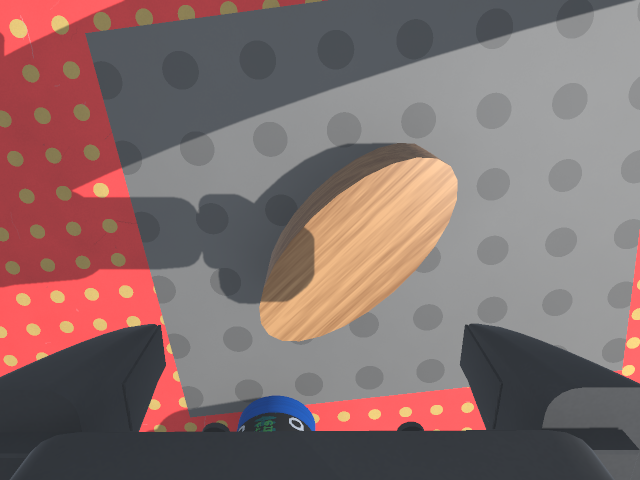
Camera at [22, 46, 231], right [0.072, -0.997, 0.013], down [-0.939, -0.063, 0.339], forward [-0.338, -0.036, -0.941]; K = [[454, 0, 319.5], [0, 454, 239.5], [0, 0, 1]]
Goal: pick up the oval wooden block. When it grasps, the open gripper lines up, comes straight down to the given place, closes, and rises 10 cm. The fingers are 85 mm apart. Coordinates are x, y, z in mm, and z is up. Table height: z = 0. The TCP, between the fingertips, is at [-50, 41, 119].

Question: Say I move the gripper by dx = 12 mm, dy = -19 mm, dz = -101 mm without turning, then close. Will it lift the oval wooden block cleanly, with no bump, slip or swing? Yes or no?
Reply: Yes

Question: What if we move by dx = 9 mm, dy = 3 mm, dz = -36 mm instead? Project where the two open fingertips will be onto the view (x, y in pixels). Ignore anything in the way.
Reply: [186, 267] and [427, 267]

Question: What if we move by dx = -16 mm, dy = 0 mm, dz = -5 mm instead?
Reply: [171, 380] and [448, 379]

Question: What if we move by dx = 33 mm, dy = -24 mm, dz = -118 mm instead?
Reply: [281, 161] and [449, 162]

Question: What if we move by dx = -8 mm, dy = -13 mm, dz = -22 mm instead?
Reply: [224, 333] and [476, 332]

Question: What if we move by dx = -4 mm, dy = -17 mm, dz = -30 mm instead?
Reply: [238, 310] and [479, 310]

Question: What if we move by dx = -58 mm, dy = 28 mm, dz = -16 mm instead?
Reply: [106, 457] and [344, 455]

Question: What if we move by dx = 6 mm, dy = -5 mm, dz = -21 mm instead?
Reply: [198, 295] and [461, 294]
